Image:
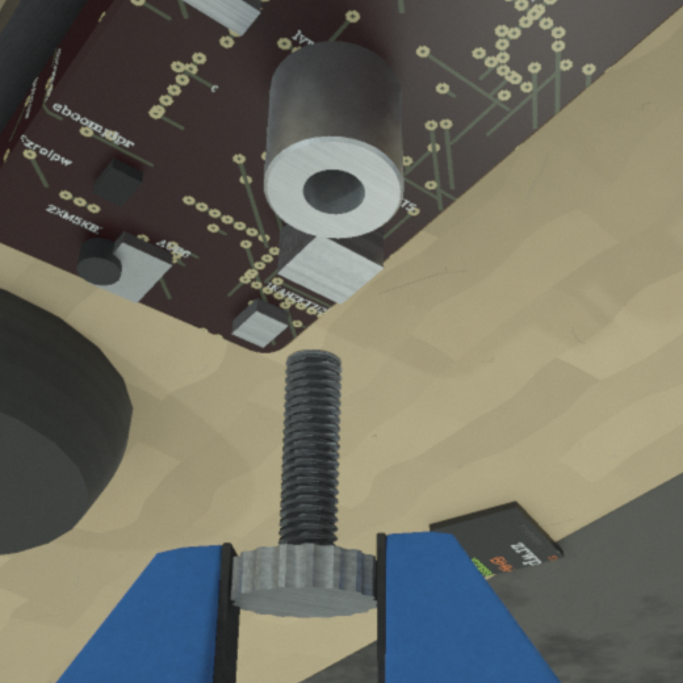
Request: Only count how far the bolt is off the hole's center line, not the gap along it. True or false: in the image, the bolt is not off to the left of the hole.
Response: False

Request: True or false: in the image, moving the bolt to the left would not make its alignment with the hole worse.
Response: False

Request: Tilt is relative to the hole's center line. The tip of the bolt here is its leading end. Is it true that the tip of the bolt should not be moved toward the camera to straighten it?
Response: Yes

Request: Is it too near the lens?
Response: No
